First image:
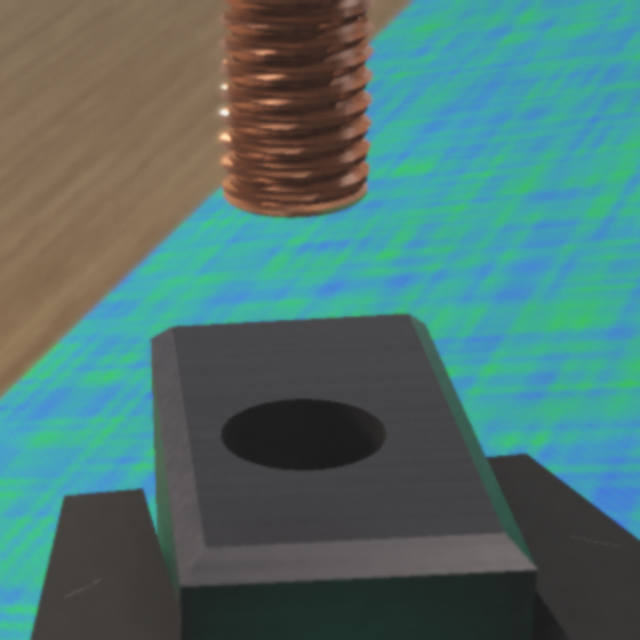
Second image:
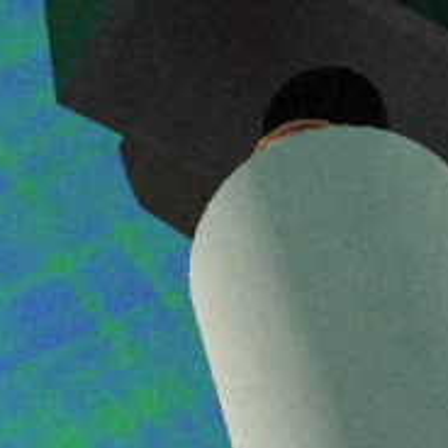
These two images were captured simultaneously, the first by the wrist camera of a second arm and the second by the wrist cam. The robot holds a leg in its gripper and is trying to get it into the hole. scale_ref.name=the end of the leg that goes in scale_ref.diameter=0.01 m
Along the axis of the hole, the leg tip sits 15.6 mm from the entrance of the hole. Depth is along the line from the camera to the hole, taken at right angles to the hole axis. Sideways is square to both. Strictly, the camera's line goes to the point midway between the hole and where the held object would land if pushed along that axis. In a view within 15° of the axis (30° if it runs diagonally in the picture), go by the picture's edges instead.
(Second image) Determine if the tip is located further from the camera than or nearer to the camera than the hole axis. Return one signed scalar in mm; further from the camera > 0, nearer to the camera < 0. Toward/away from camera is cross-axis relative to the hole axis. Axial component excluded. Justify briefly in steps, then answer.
The second image: tip at [304, 172], hole at [325, 127]
The first image: tip at [295, 195], hole at [303, 433]
Let g be the gap along the axis, d the offset away from the second image's camera, and s the offset to the right in the second image
s ≈ -3.0 mm
In the second image it looks 2.8 mm out along the axis: 0.38 g + 0.93 d + 0.02 s = 2.8
In the first image it looks 16.0 mm out along the axis: 0.9 g - 0.36 d - 0.24 s = 16.0
Solving: g = 15.7 mm, d = -3.3 mm
So: -3.3
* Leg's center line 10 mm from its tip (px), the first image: [295, 46]
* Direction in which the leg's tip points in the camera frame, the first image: [0.07, 0.88, 0.48]
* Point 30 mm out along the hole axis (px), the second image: [375, 263]
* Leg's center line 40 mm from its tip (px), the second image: [376, 385]
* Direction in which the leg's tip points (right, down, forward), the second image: [-0.06, -0.55, 0.83]
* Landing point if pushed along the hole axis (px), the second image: [282, 107]
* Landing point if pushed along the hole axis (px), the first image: [293, 406]
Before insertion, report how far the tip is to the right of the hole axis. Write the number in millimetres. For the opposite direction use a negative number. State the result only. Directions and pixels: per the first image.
-0.7
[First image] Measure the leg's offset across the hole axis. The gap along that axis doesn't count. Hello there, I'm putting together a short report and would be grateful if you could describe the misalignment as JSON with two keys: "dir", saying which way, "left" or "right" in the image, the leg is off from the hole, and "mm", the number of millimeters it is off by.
{"dir": "left", "mm": 0.7}
